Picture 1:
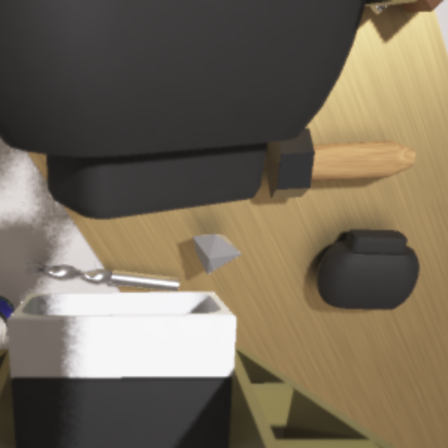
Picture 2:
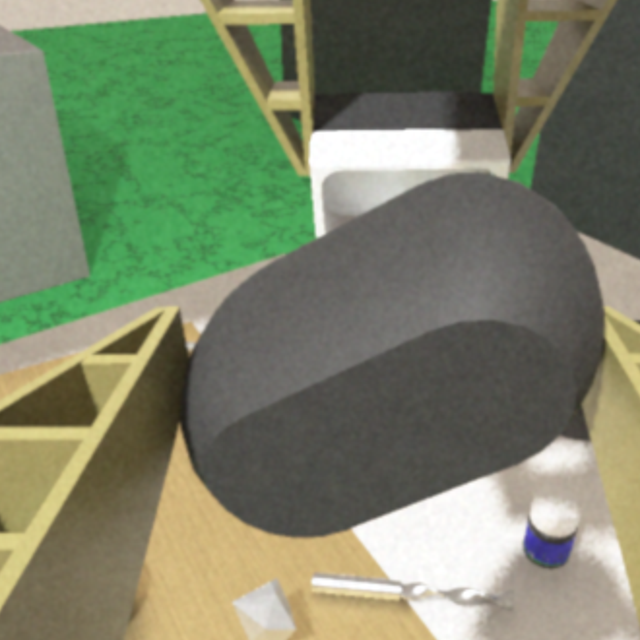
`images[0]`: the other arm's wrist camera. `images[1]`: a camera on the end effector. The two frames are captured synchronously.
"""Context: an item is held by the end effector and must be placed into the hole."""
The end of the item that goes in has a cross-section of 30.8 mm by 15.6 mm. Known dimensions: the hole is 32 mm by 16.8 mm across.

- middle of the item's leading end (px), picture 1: (155, 196)
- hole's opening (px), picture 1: (120, 303)
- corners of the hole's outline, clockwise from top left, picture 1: (33, 294), (208, 292), (225, 313), (17, 315)
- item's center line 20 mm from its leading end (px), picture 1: (164, 45)
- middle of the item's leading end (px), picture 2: (383, 251)
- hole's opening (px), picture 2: (409, 207)
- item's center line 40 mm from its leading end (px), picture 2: (383, 418)
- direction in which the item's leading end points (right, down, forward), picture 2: [-0.01, -0.58, 0.82]
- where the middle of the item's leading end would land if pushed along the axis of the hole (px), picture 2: (379, 187)
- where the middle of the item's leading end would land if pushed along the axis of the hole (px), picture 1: (154, 308)
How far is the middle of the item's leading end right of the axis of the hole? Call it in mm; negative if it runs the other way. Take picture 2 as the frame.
-5.1
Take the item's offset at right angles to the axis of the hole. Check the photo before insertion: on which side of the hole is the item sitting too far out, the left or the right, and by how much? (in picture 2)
The left, 5.1 mm
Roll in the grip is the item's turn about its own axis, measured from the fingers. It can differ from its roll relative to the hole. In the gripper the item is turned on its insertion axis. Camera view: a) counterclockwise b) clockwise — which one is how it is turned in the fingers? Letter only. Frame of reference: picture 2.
a
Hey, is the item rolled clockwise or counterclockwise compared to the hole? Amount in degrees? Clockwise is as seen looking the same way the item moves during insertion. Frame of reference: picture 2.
counterclockwise, 30°
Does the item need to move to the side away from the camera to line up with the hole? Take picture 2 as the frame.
Yes
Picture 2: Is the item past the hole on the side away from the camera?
No
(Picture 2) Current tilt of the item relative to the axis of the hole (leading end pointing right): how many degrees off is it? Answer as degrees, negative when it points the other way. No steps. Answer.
1
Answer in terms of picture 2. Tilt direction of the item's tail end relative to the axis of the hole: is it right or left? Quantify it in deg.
left, 1°
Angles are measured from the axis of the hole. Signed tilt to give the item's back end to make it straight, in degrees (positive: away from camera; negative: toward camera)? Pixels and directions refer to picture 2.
+12°
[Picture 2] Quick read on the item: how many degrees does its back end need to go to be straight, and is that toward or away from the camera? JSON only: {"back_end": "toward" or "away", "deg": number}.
{"back_end": "away", "deg": 12}
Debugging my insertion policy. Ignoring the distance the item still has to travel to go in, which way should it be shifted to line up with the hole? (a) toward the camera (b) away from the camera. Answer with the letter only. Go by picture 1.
b
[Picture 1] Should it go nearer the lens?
No
